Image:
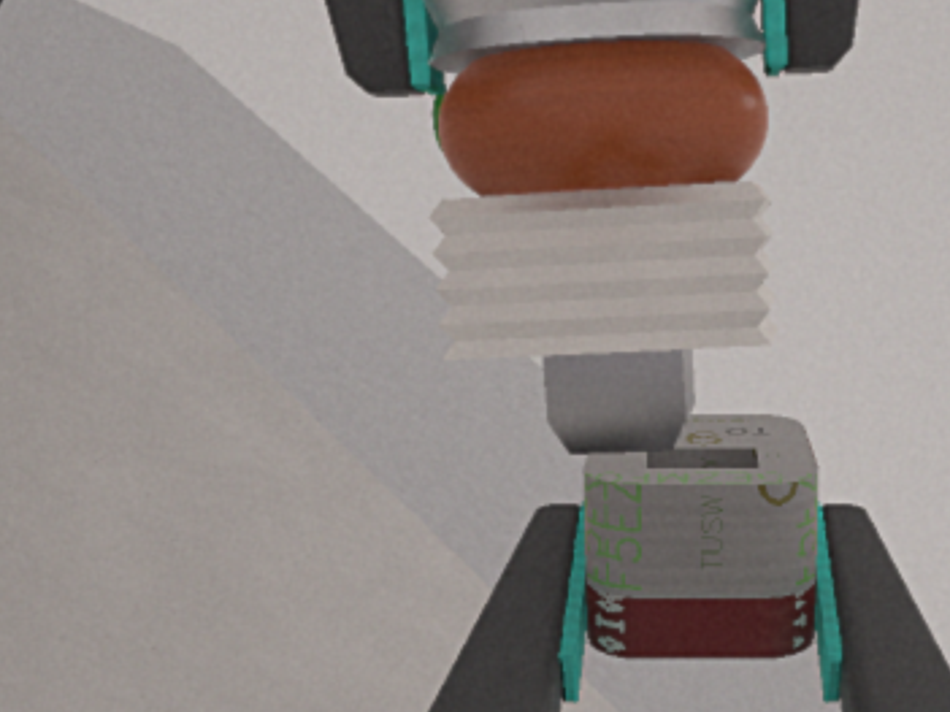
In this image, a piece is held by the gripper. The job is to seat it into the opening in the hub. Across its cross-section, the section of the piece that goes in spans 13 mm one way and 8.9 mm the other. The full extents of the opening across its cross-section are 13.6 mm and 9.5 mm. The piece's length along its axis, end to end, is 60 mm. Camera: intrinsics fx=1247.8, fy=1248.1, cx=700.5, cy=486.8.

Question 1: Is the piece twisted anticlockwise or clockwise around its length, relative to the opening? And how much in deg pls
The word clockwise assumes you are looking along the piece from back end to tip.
clockwise, 5°
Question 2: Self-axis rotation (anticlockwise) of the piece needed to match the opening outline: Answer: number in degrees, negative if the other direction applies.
5
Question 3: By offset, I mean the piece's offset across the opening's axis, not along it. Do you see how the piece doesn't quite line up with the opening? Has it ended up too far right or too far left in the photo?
It's ended up too far left.
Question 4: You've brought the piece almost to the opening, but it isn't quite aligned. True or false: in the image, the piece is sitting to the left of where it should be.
True
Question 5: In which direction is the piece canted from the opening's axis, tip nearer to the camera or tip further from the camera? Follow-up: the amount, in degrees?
nearer, 4°
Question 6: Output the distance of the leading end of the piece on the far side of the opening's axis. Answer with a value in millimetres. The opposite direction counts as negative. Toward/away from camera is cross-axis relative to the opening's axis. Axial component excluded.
-28.5
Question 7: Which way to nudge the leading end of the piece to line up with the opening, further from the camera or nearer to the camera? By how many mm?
further, 28.5 mm
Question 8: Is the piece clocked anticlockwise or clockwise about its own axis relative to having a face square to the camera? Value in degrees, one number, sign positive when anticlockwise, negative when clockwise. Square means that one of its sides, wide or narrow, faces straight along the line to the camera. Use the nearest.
-9
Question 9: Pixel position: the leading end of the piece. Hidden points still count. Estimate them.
(626, 446)
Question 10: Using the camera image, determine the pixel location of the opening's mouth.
(701, 457)
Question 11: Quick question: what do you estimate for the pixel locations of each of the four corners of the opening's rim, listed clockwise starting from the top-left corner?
(646, 448), (756, 448), (759, 468), (643, 468)
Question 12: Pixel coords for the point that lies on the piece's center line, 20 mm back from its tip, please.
(611, 235)
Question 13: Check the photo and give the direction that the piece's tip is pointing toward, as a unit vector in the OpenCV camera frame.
[0.05, 0.98, 0.21]
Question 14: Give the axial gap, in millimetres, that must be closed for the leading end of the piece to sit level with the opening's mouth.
8.7 mm
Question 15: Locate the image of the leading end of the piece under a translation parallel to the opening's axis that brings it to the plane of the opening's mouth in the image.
(627, 531)
